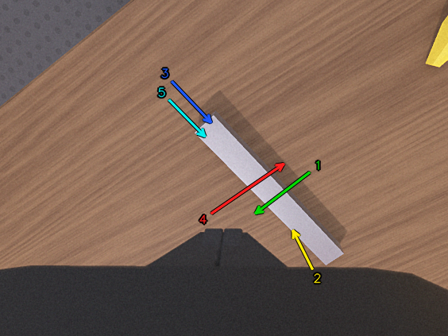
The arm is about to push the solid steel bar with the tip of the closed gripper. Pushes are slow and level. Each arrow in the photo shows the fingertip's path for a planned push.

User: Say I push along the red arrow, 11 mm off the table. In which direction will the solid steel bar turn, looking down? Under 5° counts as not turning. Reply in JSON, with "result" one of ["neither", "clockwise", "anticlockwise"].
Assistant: {"result": "clockwise"}
